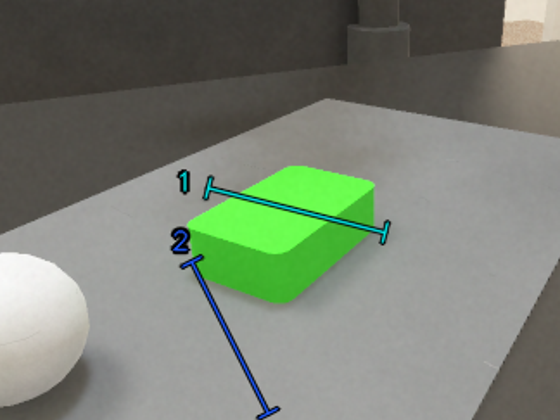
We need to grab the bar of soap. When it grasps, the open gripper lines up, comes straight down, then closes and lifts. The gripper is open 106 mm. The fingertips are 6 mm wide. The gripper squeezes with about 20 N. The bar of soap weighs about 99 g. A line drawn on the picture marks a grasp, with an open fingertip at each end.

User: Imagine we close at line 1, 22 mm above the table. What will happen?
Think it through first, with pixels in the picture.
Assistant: Open fingertips: [208, 188] and [385, 232]
Way in: clear.
The fingers overlap it by 4 mm from their tips.
Width at the pads: 55 mm
Once gripped, the pads press on it head-on.
Weight: about 99 g
Center of mass: [289, 225], 2 mm horizontally from the middle of where it's gripped
The pads can hold that.
Answer: It's held firmly, and lifts cleanly.
